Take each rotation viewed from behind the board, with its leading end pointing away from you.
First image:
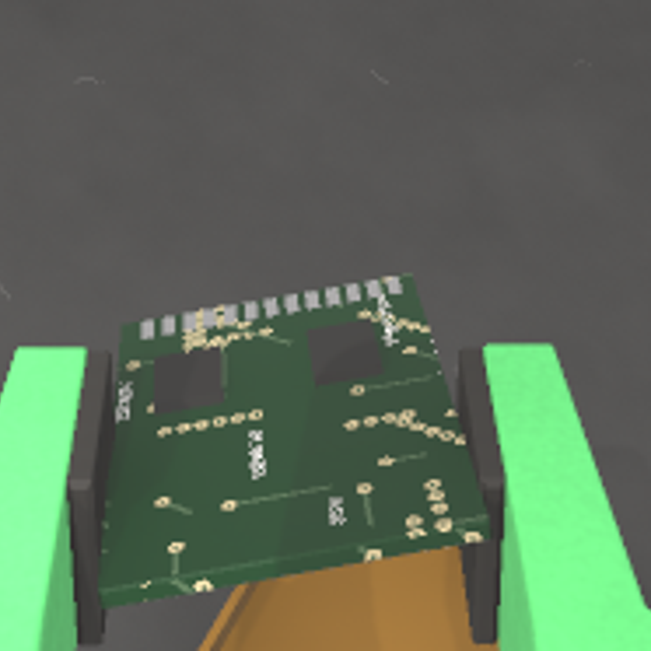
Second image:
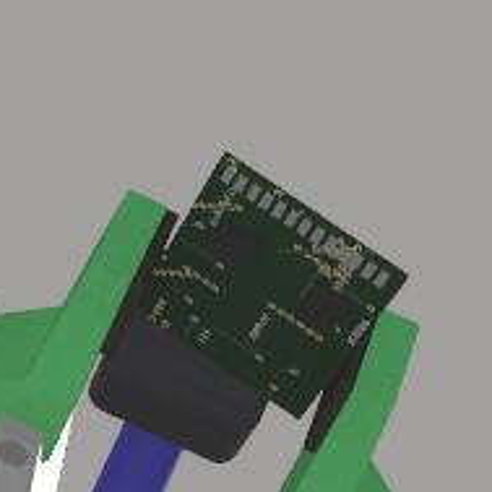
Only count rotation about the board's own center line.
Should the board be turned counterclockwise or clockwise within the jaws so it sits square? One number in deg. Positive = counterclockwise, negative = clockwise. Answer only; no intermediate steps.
-8.8

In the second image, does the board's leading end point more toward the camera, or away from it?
toward

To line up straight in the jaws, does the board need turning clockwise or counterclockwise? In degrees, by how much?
clockwise, 8.8°
